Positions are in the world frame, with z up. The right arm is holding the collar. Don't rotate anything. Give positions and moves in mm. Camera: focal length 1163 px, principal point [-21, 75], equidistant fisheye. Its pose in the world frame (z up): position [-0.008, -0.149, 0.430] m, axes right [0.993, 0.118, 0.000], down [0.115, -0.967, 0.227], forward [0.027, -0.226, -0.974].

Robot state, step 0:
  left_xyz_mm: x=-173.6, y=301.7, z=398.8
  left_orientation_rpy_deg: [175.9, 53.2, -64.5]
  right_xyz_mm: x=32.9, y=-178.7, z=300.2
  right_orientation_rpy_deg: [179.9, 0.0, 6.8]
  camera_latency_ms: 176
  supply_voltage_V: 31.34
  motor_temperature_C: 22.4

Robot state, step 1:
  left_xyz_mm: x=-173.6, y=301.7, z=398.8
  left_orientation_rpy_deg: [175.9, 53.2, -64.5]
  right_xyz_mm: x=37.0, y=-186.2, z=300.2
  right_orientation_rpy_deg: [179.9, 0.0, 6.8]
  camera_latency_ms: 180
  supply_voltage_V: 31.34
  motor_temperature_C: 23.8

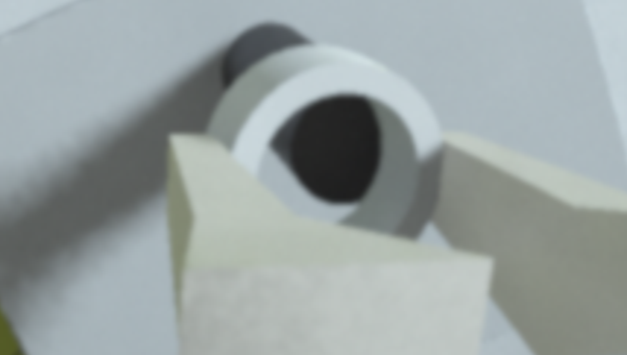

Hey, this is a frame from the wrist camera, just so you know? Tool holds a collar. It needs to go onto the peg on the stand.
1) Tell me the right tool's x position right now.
37.0

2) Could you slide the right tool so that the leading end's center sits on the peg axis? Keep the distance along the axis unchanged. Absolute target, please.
x=43.4, y=-185.5, z=300.2

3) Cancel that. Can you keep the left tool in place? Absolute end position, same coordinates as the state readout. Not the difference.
x=-173.6, y=301.7, z=398.8
